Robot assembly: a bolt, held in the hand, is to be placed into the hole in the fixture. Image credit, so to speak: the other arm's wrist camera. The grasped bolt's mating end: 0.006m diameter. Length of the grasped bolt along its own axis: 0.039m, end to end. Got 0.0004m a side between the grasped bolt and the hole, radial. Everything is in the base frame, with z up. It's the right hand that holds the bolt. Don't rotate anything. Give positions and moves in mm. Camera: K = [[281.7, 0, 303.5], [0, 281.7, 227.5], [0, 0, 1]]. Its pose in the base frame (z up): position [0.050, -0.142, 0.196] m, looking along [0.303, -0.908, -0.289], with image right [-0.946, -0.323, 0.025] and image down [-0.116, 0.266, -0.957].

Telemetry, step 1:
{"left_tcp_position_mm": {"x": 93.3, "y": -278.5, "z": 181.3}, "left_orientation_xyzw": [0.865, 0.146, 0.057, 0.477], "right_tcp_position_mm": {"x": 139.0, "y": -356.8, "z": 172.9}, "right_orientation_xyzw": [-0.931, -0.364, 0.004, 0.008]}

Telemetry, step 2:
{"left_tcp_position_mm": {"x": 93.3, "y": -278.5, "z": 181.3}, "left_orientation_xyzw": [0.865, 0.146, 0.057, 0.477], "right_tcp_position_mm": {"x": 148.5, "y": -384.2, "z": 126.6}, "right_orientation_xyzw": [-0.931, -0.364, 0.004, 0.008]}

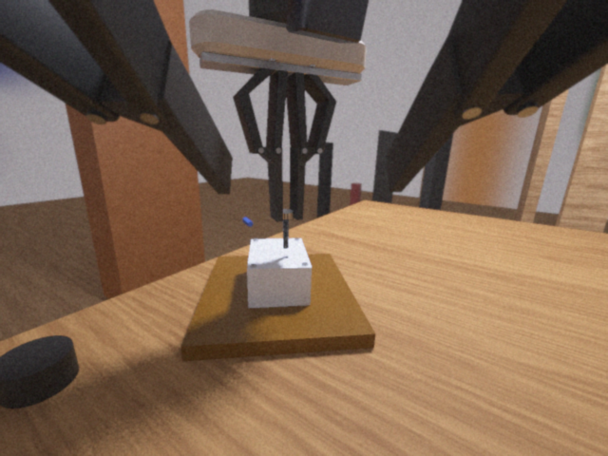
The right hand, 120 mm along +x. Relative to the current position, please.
{"x": 120.0, "y": 0.0, "z": 0.0}
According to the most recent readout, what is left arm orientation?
[0.865, 0.146, 0.057, 0.477]
